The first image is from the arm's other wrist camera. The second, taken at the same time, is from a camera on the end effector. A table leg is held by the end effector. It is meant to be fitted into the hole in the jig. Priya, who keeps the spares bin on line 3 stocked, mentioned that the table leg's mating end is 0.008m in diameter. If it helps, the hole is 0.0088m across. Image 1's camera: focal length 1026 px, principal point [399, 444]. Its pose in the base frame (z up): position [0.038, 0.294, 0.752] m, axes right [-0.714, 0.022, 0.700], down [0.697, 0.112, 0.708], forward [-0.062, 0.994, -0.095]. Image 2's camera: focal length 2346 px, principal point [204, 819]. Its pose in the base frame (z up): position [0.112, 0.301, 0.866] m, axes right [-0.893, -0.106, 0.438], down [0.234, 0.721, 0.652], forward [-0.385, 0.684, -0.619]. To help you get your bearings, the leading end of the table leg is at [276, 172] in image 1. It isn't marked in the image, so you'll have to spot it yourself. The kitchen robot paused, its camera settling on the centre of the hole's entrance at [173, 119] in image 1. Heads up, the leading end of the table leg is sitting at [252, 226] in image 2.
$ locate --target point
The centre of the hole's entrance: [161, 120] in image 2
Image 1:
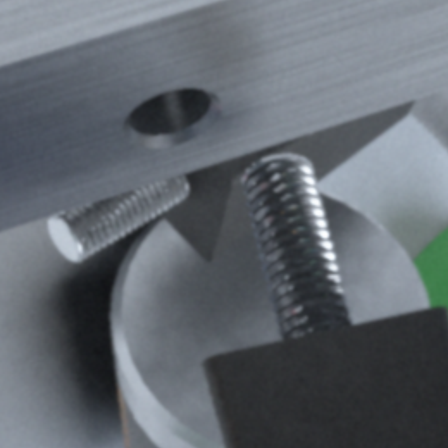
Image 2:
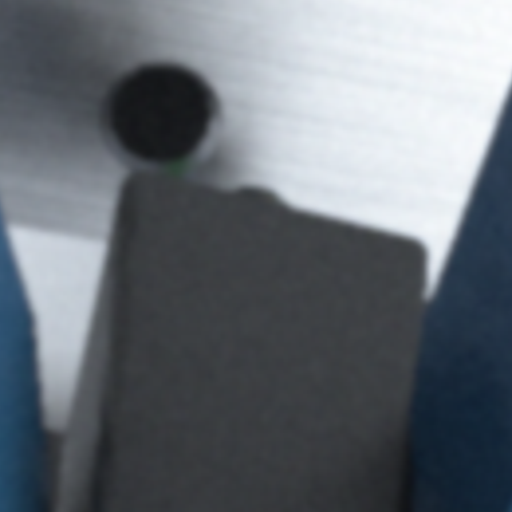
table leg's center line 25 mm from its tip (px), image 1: [331, 388]
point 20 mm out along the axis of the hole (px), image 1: [237, 292]
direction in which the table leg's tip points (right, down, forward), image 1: [-0.25, -0.94, 0.22]
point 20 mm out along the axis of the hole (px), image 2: [171, 230]
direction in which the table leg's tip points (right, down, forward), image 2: [0.05, -0.60, 0.80]
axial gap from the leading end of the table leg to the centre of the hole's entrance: 7 mm
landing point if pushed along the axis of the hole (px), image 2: [247, 190]
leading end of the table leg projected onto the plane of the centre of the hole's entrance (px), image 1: [255, 117]

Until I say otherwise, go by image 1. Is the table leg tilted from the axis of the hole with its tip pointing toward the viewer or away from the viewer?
away

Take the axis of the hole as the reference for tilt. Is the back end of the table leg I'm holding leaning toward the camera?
Yes.

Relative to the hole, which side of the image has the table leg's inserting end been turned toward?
Right

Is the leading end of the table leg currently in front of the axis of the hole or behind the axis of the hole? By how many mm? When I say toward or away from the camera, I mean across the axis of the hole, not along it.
behind, 5 mm

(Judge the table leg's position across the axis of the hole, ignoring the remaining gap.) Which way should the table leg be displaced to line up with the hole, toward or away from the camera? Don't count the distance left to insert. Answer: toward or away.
toward

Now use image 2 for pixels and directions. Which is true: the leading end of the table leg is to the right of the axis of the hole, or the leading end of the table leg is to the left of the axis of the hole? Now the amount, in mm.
right, 7 mm
